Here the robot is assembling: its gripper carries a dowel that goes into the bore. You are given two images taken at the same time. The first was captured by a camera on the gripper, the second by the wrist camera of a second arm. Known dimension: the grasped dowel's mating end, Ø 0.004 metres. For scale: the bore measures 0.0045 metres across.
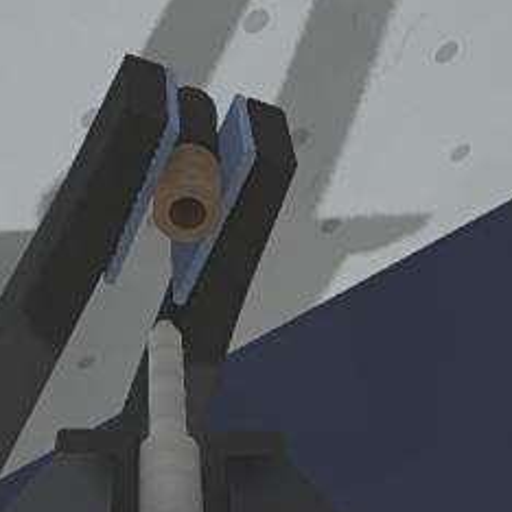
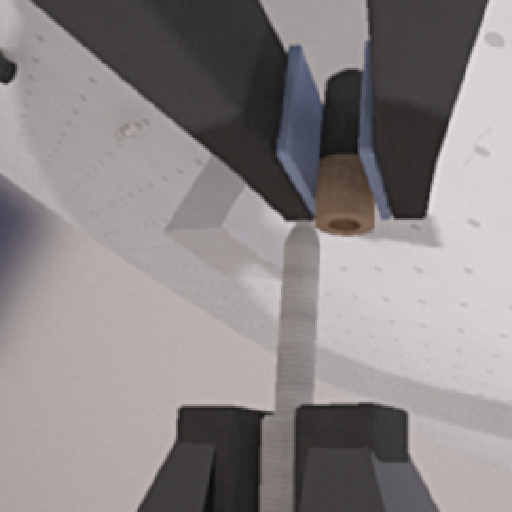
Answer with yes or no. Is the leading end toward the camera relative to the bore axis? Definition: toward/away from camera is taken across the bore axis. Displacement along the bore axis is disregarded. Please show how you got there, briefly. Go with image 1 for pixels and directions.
Image 1: leading end at [164, 326], bore at [187, 213]
Image 2: leading end at [304, 223], bore at [344, 225]
Let g be the gap along the axis, d the offset away from image 1's camera, and s the offset to the right in image 1
s ≈ -2.7 mm
In image 1 it looks 13.5 mm out along the axis: 0.57 g + 0.82 d + 0.02 s = 13.5
In image 2 it looks 0.0 mm out along the axis: 0.92 g - 0.33 d + 0.2 s = 0.0
Solving: g = 5.2 mm, d = 12.9 mm
Answer: No
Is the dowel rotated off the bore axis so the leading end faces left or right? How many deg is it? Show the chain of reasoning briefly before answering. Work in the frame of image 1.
Leading end at [164, 326]
20 mm back along its center line: [168, 443]
If it were straight, that would be at [162, 447]
The difference has a component of 5.9 px right
At about 9.23 px/mm, that's 5.9 / 9.23 = 0.6 mm
Its back end leans asin(0.6 / 20) = 2° that way, so its leading end points left
Answer: 2 degrees left
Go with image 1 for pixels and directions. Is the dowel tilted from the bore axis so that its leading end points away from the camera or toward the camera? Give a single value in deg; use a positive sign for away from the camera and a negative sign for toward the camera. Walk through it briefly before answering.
If it were straight, the dowel would be seen about 41° from end-on
It's seen about 39° from end-on
Its back end leans 41 - 39 = 2° toward the camera, so its leading end points away from the camera
Answer: 2
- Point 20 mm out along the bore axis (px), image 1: [188, 326]
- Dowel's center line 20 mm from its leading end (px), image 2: [294, 408]
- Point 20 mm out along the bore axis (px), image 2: [339, 377]
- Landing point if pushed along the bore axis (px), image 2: [307, 181]
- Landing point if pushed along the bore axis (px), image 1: [164, 299]
